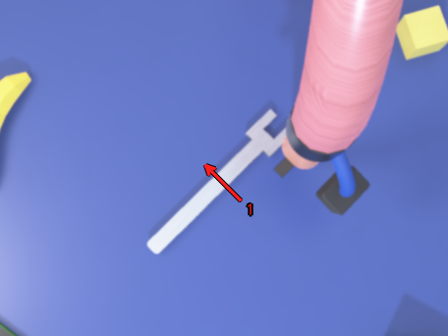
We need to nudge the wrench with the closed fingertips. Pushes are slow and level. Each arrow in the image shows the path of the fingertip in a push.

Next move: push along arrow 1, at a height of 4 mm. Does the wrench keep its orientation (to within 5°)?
No.
